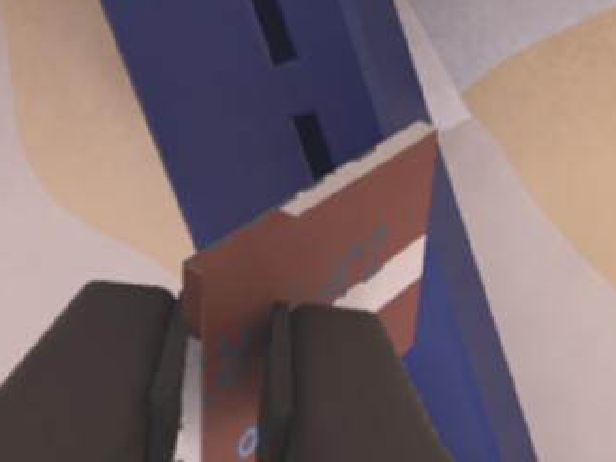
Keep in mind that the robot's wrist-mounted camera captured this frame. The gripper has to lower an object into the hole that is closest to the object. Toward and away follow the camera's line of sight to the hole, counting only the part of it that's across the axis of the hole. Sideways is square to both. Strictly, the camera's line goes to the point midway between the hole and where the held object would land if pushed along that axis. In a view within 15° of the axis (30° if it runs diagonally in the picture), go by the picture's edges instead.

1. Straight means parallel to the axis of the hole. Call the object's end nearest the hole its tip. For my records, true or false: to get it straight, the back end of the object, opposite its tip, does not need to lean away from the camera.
True
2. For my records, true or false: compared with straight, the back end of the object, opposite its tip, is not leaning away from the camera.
False
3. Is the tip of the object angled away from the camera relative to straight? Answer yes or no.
no
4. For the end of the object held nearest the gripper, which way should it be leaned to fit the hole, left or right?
right
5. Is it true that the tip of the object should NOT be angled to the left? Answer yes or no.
no
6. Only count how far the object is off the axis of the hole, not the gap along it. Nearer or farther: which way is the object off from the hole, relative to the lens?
Nearer
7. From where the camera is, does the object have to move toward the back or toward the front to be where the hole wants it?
back
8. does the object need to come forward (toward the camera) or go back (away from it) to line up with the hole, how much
back, 5.9 mm
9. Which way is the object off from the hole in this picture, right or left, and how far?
Right, 7.2 mm
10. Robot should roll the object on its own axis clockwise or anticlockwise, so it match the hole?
anticlockwise
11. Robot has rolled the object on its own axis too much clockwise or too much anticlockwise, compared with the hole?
clockwise
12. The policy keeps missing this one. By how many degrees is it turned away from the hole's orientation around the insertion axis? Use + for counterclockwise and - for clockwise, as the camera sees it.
-26°
